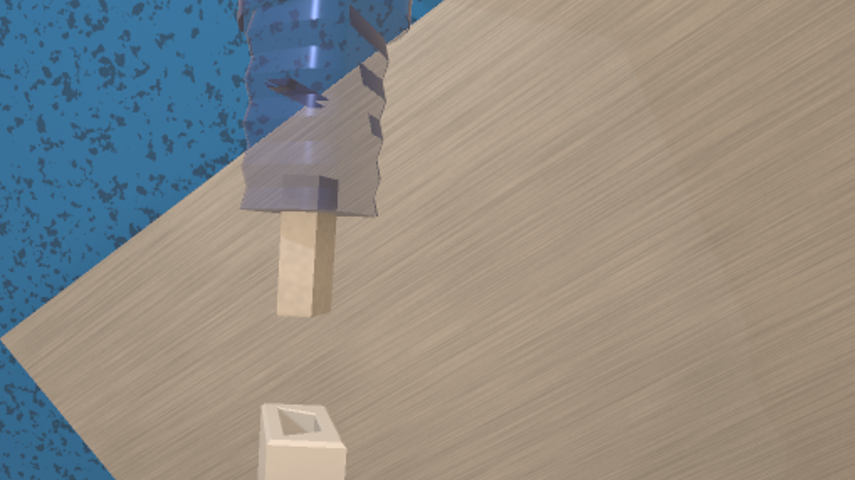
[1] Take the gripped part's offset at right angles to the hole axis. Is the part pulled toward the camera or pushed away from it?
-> pulled

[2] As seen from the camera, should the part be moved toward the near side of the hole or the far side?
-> far
